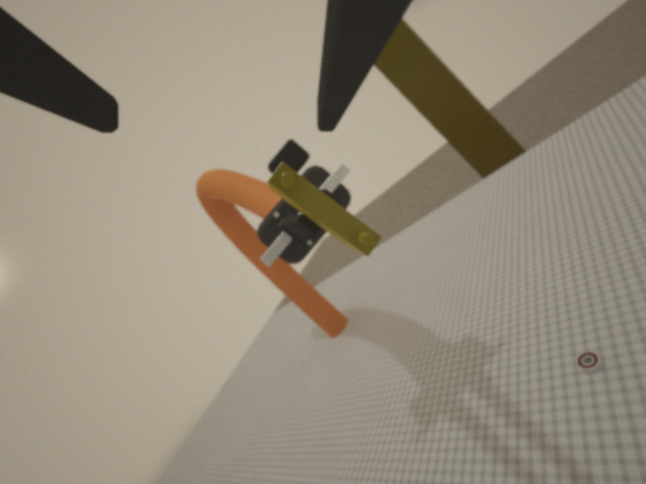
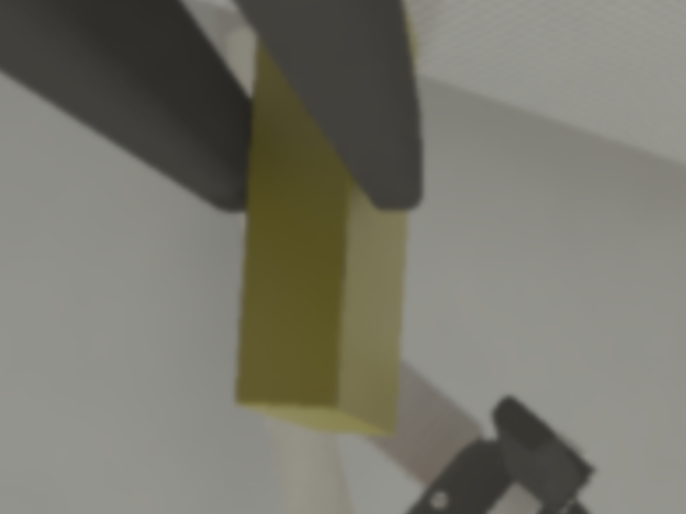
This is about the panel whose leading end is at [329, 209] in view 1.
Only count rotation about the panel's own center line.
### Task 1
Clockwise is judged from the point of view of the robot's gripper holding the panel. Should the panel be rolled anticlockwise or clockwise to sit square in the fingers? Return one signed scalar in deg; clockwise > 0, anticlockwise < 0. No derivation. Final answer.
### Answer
-4
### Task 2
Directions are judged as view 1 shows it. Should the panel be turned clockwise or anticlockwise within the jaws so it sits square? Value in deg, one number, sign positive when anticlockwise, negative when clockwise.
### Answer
-4
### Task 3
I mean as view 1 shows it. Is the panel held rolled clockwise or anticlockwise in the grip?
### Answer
Anticlockwise
